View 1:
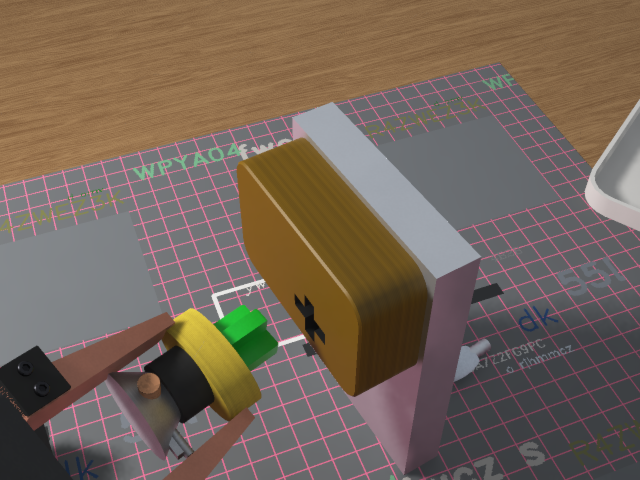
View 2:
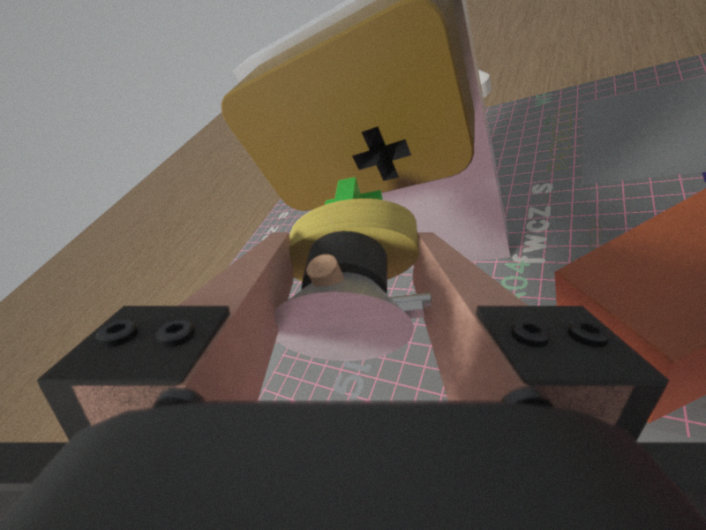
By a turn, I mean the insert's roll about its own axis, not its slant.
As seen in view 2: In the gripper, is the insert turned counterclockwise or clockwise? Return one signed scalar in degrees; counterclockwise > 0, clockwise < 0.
15.8

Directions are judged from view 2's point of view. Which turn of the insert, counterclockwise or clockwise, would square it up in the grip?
Clockwise

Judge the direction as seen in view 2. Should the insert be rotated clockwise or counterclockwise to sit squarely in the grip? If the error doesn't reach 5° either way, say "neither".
Clockwise
